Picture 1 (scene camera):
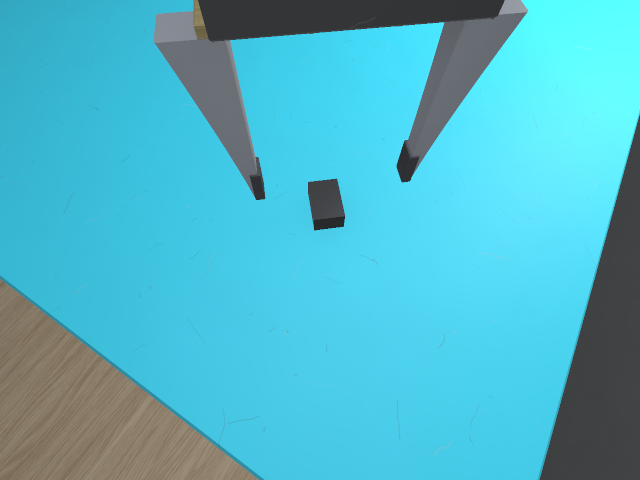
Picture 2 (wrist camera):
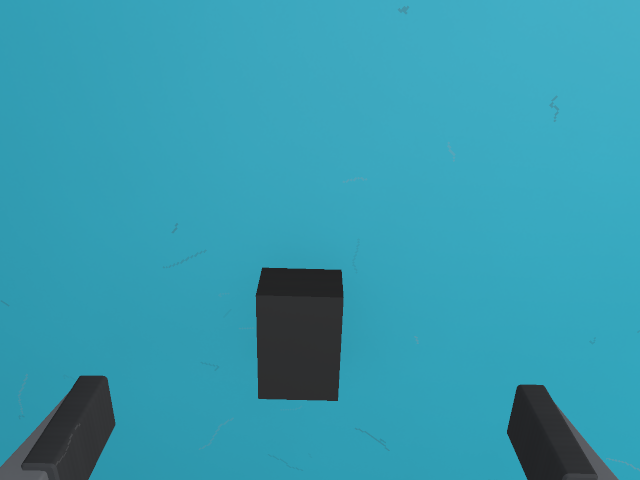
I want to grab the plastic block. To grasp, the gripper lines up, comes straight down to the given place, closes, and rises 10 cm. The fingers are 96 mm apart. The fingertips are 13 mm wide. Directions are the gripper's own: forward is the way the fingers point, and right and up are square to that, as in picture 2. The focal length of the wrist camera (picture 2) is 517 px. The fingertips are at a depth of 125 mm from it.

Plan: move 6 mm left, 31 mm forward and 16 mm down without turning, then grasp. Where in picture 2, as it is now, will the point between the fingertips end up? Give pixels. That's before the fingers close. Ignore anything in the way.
[293, 374]

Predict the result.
It's held firmly, and lifts cleanly.
